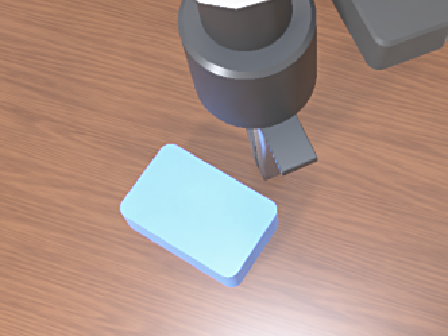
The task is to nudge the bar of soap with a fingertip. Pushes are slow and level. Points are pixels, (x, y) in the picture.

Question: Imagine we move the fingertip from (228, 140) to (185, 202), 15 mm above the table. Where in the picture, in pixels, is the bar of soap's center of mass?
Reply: (201, 215)

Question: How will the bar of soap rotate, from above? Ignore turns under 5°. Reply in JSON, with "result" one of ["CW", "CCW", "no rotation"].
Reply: {"result": "CCW"}
